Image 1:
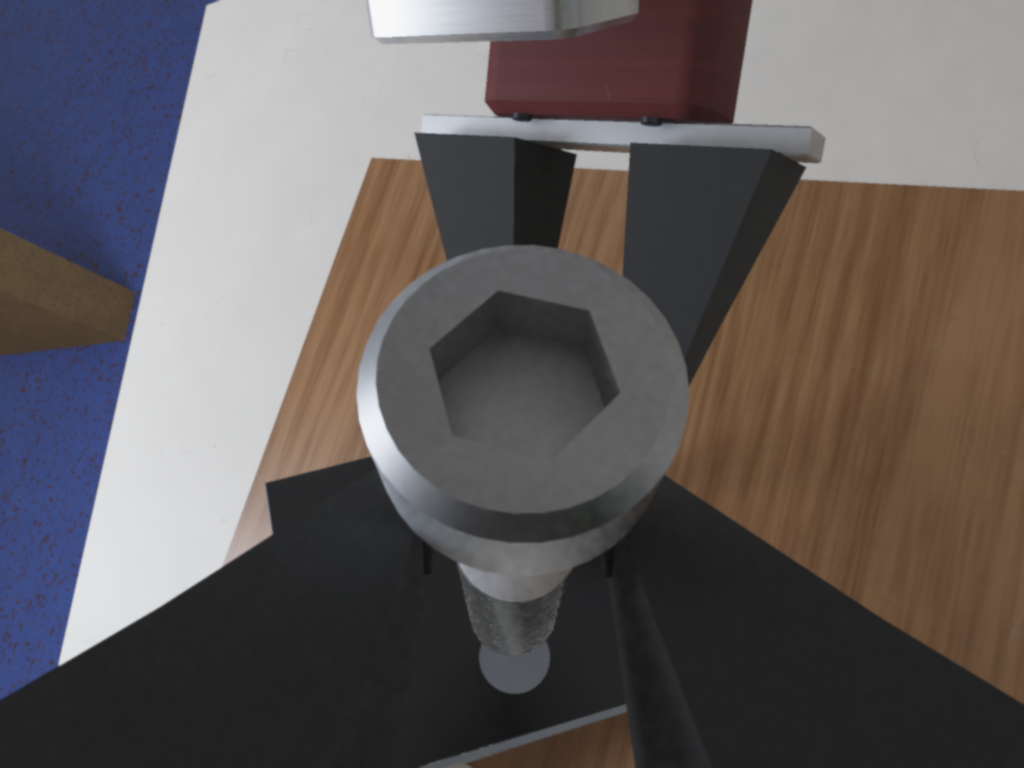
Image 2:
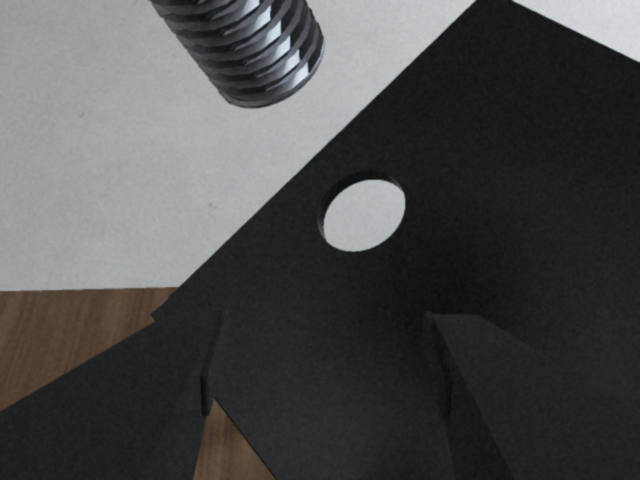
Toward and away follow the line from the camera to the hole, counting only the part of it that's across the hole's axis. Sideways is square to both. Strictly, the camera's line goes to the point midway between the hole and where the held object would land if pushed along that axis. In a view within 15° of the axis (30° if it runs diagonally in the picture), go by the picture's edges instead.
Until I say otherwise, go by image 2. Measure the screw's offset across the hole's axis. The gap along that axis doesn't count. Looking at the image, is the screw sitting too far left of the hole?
No
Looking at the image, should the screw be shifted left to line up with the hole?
Yes
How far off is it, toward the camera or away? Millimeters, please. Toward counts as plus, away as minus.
+3 mm
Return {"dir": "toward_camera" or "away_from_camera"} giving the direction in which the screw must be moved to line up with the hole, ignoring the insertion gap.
{"dir": "away_from_camera"}
